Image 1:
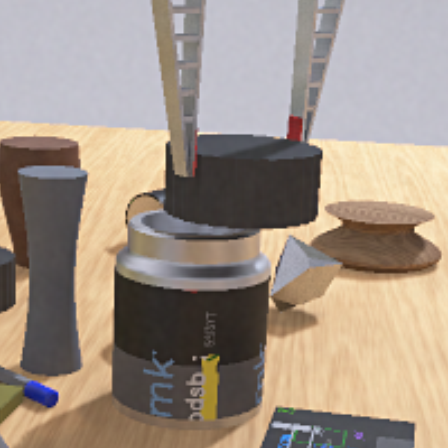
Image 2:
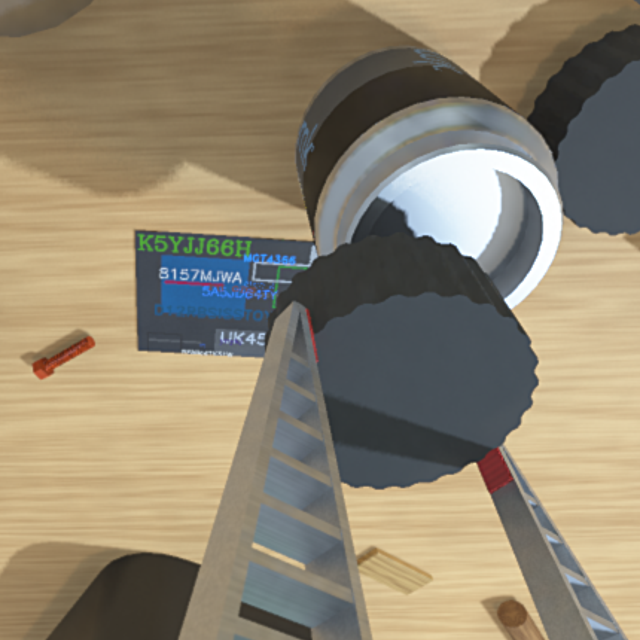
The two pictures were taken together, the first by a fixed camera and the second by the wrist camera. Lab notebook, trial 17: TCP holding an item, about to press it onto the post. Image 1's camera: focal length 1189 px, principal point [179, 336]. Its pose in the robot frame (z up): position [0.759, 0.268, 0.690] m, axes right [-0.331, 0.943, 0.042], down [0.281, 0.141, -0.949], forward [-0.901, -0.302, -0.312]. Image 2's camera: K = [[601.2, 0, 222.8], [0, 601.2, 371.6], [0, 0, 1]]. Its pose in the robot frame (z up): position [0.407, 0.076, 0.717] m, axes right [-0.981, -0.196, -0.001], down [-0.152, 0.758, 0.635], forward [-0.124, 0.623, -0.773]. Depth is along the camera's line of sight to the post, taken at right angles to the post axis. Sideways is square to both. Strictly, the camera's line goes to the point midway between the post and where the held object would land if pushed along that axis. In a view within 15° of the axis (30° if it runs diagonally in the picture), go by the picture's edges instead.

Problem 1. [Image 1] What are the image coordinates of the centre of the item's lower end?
[240, 212]
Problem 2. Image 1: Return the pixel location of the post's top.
[195, 222]
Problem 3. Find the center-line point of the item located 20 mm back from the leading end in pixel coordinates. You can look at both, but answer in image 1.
[243, 156]
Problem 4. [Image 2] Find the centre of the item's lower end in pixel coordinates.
[378, 337]
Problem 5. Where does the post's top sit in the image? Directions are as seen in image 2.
[450, 253]
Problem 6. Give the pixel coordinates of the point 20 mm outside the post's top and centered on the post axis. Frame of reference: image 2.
[479, 300]
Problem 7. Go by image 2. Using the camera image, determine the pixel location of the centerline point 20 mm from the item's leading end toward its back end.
[397, 392]
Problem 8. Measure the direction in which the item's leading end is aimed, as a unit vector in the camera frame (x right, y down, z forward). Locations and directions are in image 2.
[0.00, -0.63, 0.77]
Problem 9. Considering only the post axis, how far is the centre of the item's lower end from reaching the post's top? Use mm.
8.5 mm
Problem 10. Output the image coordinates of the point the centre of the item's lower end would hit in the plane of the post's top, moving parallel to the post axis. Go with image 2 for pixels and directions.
[371, 317]
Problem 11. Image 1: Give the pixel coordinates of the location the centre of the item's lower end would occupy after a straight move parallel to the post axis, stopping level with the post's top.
[238, 235]
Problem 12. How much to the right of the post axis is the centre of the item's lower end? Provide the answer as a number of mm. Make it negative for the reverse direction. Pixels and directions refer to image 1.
16.4
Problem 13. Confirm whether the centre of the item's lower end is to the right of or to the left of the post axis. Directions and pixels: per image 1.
Right
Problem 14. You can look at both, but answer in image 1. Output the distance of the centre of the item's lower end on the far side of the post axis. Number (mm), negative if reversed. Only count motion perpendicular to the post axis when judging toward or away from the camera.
-17.3
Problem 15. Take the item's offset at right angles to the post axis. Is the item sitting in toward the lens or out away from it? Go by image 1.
in
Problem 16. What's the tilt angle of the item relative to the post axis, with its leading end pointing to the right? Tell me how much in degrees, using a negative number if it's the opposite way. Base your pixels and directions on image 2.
0.0
